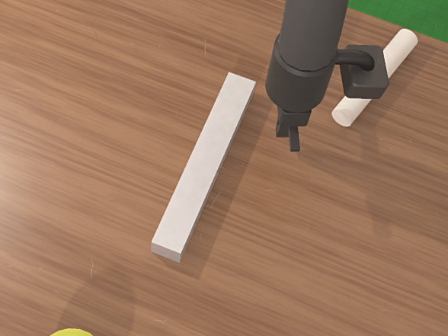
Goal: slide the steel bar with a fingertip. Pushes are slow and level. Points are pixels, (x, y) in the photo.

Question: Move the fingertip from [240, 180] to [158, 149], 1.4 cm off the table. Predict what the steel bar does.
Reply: It slides, and turns clockwise by about 30° (seen from above).
